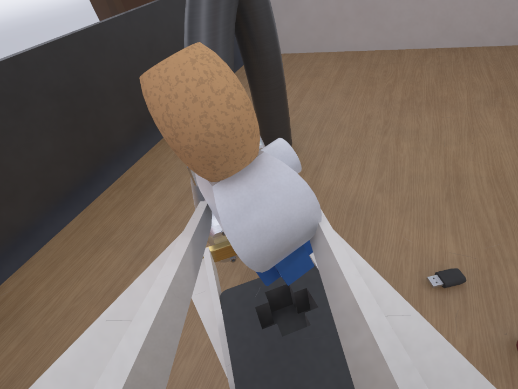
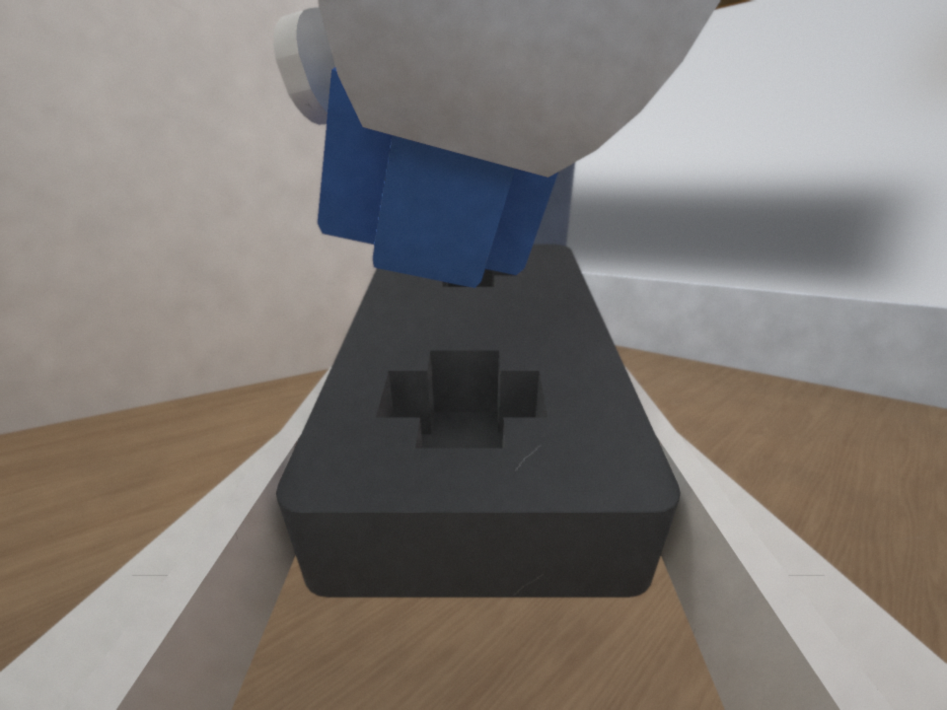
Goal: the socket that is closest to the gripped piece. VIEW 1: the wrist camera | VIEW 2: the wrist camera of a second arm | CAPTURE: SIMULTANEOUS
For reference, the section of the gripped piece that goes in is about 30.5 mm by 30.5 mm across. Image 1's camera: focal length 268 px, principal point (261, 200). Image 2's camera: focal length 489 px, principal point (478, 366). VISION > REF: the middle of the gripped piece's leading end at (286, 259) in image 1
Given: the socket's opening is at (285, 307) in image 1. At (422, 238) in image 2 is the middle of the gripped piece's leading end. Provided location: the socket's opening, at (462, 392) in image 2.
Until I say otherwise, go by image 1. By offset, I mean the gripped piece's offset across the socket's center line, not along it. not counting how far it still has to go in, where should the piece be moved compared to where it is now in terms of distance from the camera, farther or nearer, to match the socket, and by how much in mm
nearer, 0.9 mm
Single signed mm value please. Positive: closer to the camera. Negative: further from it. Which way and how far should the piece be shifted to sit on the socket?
0.9
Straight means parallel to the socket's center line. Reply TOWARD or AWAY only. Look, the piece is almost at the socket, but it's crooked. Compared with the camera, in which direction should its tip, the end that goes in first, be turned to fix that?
TOWARD
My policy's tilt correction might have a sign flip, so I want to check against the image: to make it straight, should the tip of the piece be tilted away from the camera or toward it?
The tip should be tilted toward the camera.
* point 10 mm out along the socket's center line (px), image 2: (461, 348)
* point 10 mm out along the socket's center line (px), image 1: (282, 293)
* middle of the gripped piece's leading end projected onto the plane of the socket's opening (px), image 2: (432, 392)
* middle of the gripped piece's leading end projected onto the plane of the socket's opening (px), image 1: (296, 303)
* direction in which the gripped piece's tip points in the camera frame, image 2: [-0.27, 0.80, 0.54]
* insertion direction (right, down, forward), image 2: [0.00, 0.83, 0.55]
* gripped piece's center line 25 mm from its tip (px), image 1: (263, 221)
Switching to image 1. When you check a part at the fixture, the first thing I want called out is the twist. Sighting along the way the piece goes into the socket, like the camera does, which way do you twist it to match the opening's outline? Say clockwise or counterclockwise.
clockwise
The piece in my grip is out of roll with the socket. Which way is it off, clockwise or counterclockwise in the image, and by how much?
Counterclockwise, by 7.0°.
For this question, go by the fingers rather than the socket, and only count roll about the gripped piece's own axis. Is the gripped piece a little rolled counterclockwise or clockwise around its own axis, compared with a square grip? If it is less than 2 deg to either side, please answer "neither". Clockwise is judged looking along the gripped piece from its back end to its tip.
counterclockwise
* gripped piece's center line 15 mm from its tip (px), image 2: (444, 138)
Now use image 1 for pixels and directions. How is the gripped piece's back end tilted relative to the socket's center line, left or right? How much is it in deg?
15.4 deg left
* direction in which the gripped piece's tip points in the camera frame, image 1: [0.45, 0.77, 0.45]
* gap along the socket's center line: 30.3 mm
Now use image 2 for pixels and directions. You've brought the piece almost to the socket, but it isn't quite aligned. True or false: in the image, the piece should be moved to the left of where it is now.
False
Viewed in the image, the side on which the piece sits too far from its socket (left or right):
Left
